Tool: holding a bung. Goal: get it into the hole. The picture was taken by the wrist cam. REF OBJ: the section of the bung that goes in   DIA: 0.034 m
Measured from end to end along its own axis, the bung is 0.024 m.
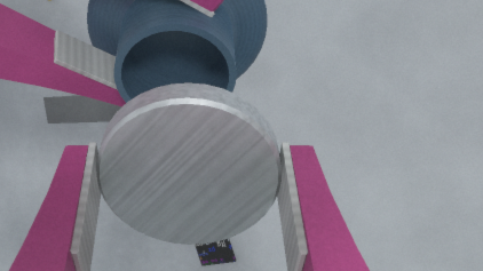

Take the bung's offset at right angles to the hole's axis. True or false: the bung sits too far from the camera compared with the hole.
False
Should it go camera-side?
No.
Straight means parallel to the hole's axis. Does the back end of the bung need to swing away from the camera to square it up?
Yes
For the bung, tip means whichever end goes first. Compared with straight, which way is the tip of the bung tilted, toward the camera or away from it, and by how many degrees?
Away from the camera, 8°
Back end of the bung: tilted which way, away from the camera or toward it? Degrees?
Toward the camera, 8°
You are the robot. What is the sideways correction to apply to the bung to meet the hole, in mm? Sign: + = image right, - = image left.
-5.2 mm
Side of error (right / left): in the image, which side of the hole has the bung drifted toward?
Right
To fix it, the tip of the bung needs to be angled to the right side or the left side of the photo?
It needs to be angled to the left side.
